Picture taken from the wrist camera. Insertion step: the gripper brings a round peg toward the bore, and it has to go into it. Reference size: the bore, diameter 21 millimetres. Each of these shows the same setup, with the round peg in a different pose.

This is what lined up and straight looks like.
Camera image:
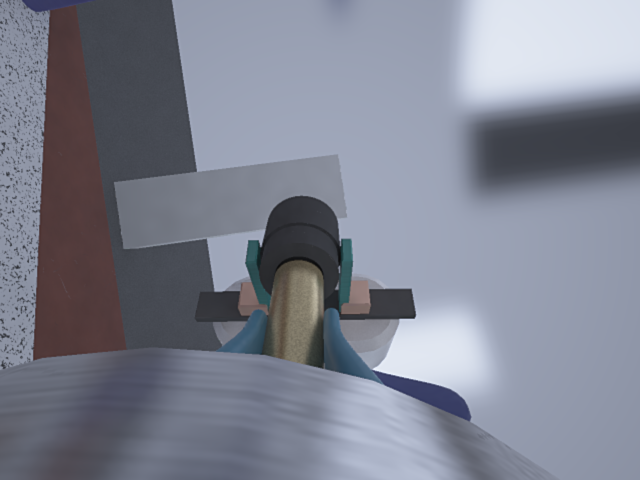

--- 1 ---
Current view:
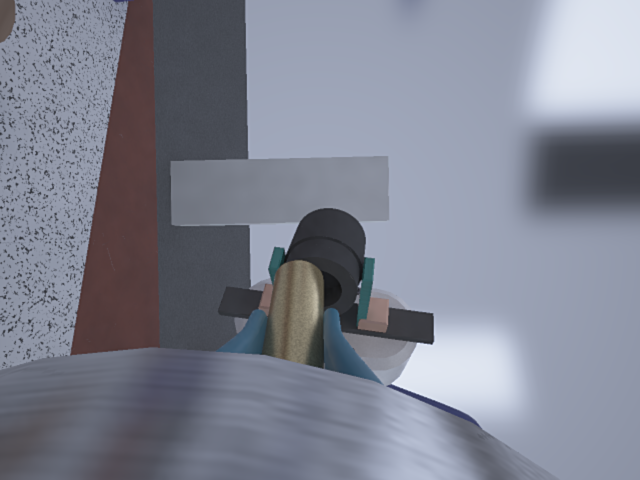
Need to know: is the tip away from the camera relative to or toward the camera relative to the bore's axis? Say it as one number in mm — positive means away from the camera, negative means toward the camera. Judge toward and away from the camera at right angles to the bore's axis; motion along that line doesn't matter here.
-4

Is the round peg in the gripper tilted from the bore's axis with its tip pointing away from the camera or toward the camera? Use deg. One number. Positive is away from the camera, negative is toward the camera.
+3

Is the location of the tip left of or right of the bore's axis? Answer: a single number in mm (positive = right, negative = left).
-9

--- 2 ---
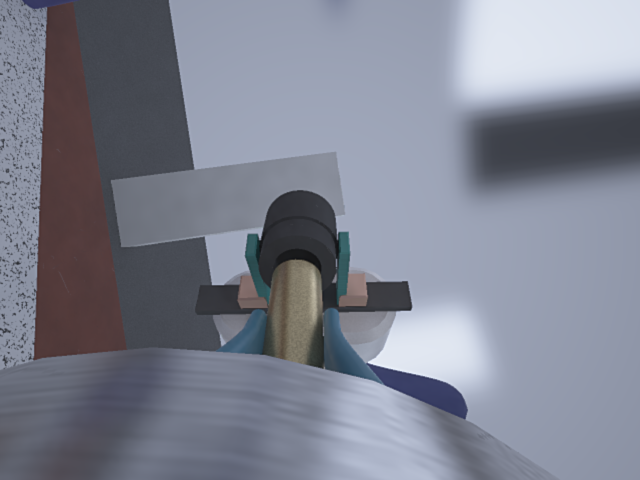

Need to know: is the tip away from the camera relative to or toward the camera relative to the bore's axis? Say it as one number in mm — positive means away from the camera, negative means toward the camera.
0

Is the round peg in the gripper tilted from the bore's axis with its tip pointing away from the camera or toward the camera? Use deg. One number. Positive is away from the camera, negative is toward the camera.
-1

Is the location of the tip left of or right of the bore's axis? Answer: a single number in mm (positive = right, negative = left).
0

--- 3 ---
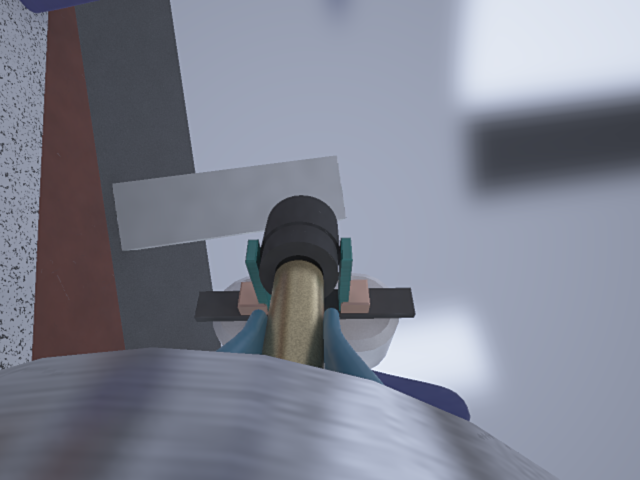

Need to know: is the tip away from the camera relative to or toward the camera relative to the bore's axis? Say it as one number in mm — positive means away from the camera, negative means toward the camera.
0

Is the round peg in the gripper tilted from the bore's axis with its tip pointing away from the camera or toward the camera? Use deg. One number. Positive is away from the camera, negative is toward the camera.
0

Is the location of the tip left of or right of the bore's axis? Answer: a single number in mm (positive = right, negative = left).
0

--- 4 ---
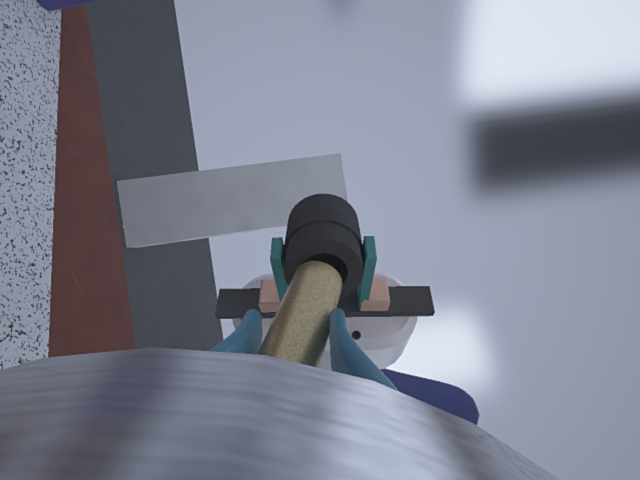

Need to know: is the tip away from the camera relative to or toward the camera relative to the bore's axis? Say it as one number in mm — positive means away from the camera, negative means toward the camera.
0

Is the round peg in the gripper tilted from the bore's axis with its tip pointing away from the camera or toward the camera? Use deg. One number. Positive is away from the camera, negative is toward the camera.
0

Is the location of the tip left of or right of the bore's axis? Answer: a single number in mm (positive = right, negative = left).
-2

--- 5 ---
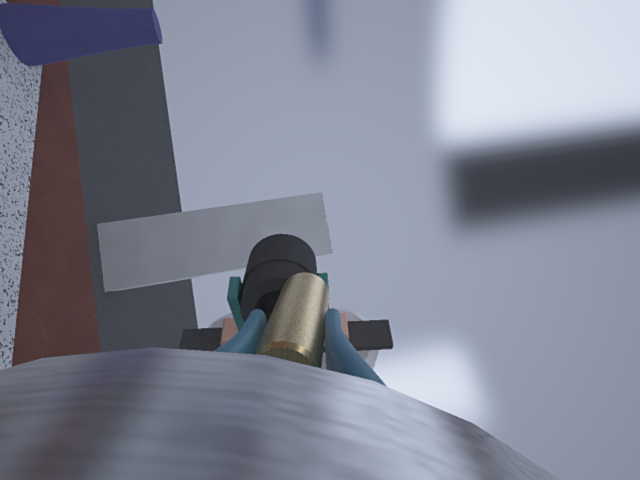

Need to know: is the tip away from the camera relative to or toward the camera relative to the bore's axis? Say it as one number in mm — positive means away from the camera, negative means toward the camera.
-11

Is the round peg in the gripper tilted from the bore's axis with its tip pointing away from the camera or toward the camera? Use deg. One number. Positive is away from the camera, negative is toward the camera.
+11

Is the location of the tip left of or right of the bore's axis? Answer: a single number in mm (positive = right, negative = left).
+12

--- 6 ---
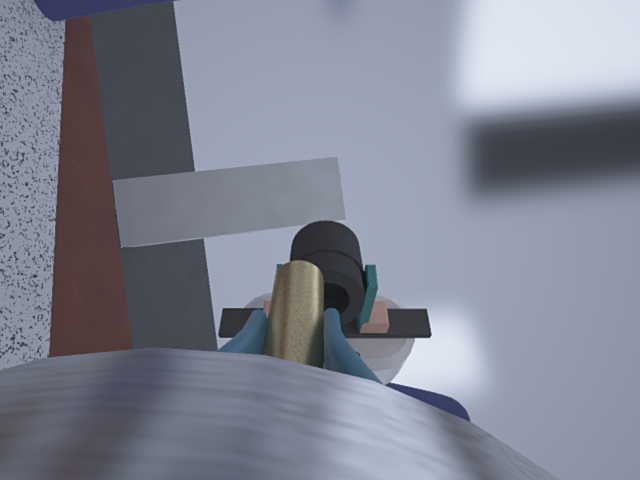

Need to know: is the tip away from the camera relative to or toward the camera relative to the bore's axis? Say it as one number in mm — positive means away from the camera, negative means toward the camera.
-13

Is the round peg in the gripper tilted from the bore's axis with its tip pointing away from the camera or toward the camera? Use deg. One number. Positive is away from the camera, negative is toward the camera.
0

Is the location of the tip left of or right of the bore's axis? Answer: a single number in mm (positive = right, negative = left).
-12

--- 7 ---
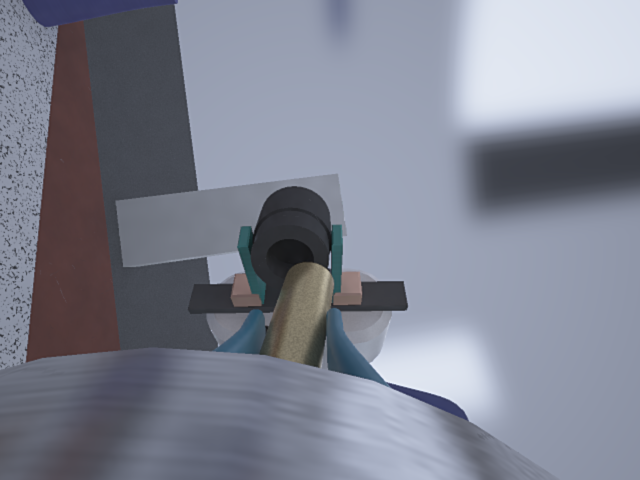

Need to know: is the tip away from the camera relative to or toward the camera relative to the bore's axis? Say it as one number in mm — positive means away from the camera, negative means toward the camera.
+5

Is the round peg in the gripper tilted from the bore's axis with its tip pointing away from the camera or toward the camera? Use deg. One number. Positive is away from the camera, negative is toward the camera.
-1

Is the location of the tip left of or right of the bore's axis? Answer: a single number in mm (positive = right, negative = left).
+9
